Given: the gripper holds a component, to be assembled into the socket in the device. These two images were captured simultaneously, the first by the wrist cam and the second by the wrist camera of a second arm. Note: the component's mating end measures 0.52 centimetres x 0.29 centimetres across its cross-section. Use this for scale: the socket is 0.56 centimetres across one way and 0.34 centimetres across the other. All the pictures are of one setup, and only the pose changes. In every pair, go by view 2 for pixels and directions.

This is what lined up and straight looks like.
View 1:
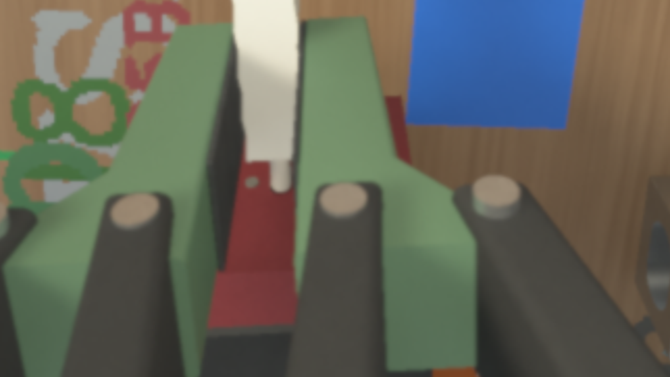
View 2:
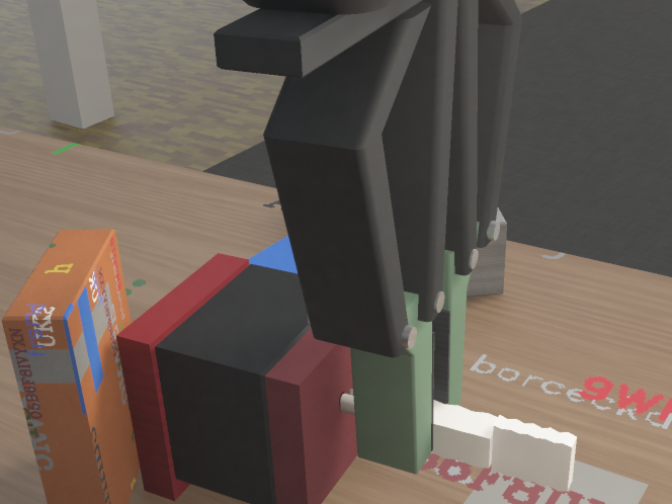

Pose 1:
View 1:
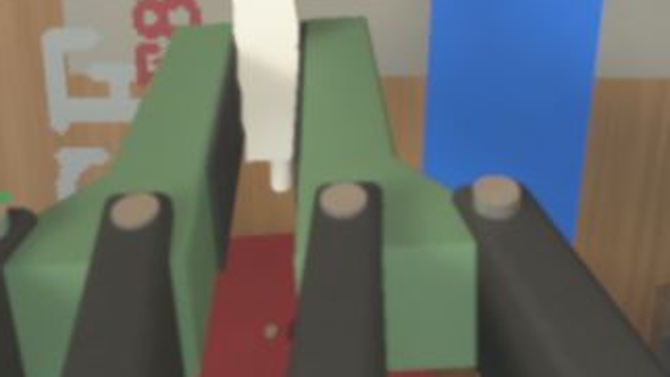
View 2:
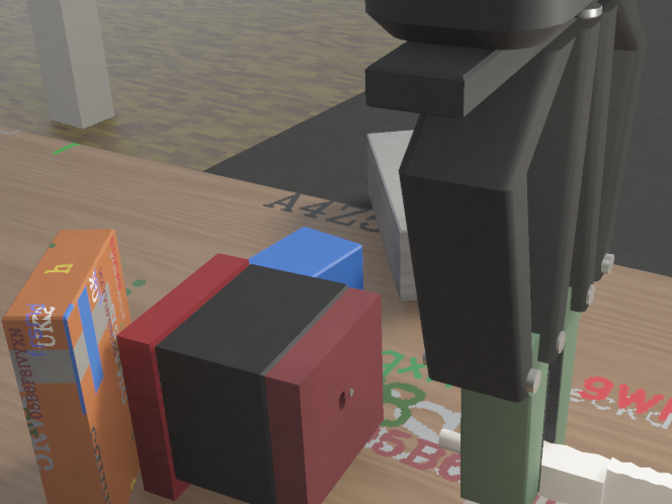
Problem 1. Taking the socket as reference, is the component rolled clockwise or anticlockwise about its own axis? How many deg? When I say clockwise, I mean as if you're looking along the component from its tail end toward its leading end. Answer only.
0°

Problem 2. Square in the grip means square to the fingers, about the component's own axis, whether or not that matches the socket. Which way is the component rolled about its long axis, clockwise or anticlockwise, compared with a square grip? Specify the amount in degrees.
0°
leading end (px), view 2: (441, 438)
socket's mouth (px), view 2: (342, 402)
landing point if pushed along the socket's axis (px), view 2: (343, 411)

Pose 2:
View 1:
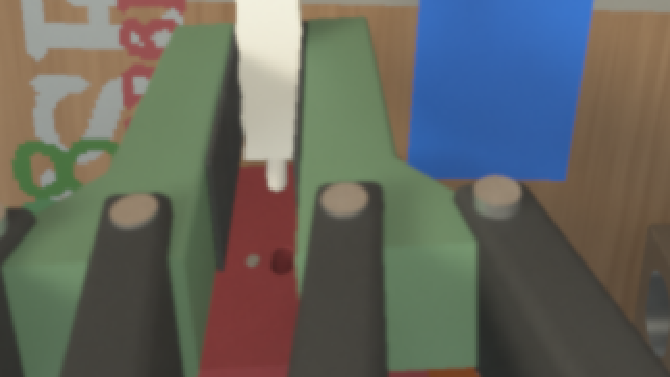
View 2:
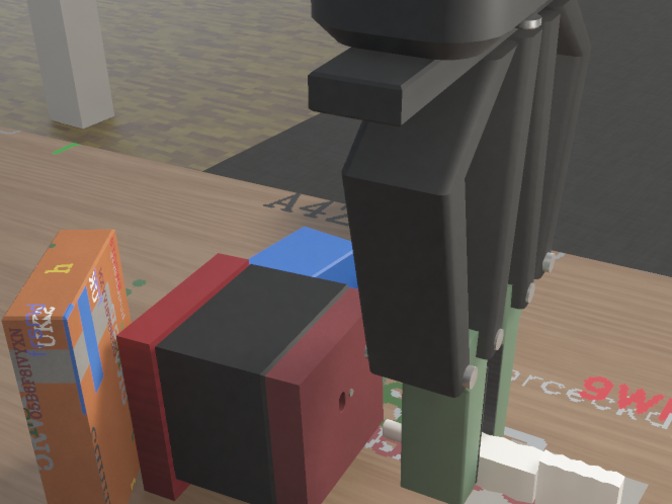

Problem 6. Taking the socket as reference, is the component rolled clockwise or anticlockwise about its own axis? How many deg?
0°

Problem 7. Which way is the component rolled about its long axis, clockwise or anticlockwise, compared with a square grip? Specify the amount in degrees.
0°
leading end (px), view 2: (385, 428)
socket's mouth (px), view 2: (342, 402)
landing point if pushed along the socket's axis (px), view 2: (342, 416)

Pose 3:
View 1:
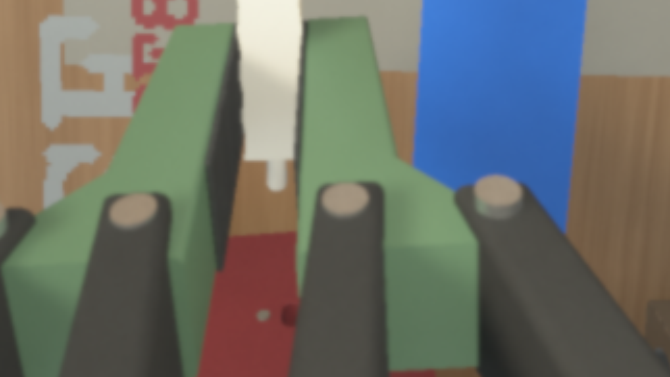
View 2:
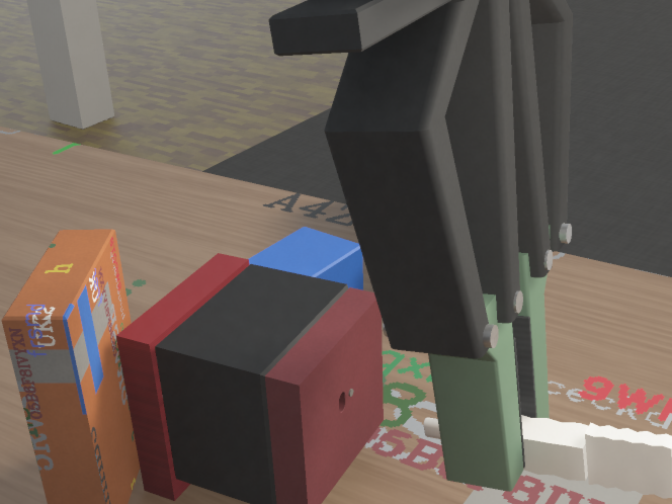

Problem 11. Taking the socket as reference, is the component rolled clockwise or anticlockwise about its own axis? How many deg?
0°

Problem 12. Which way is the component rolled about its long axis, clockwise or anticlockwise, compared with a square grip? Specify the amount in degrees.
anticlockwise, 2°
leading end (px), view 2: (426, 427)
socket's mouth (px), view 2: (342, 402)
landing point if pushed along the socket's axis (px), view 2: (344, 404)
